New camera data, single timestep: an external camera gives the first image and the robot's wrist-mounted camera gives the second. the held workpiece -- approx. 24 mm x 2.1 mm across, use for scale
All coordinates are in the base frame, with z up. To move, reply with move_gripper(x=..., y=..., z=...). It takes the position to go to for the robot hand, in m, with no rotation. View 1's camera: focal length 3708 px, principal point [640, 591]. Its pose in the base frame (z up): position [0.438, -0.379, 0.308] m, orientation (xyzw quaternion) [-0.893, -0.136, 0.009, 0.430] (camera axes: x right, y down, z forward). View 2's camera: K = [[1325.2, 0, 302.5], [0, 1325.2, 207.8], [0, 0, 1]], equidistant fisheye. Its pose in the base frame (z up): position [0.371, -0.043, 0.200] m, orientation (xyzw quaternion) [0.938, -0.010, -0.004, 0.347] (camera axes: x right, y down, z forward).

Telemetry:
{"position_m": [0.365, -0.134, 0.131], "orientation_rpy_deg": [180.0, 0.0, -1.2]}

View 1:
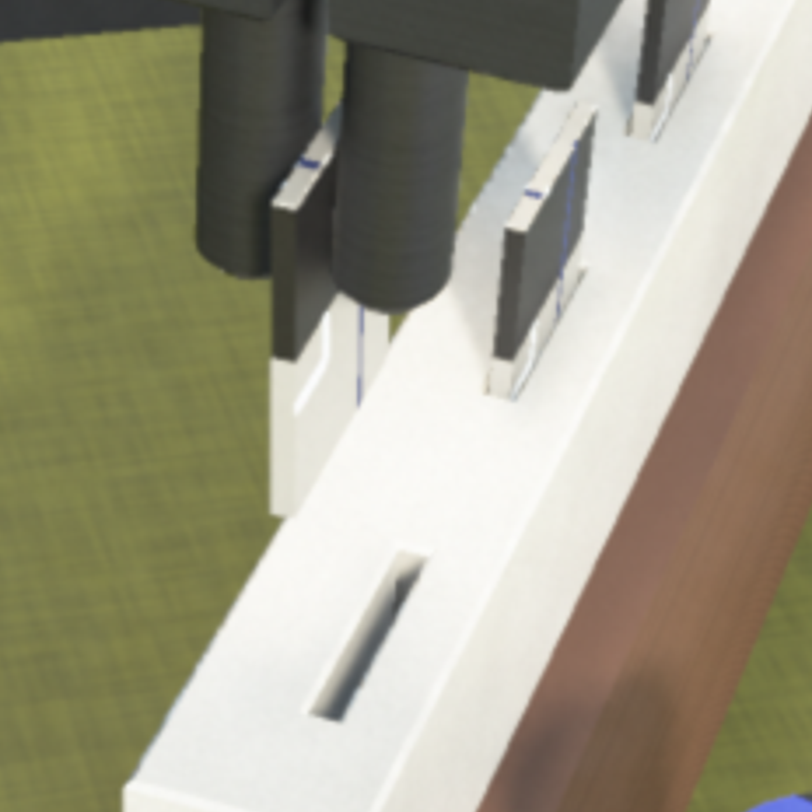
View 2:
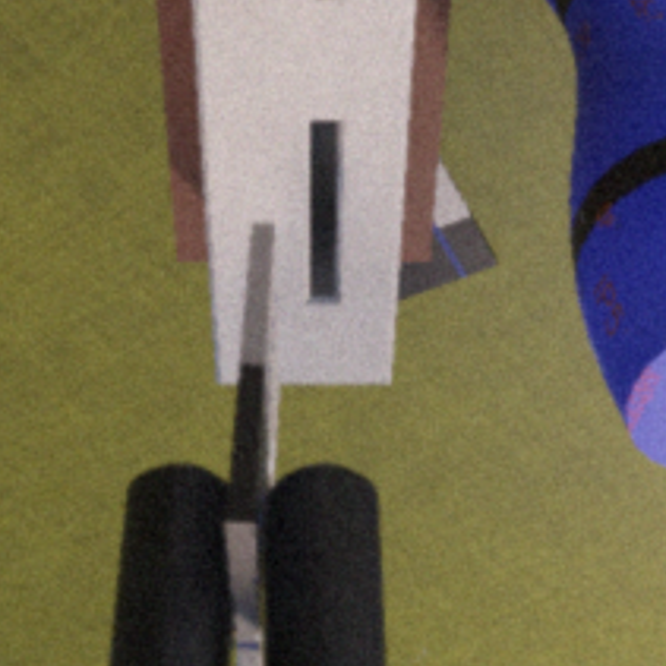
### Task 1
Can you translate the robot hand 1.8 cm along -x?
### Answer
move_gripper(x=0.347, y=-0.134, z=0.131)
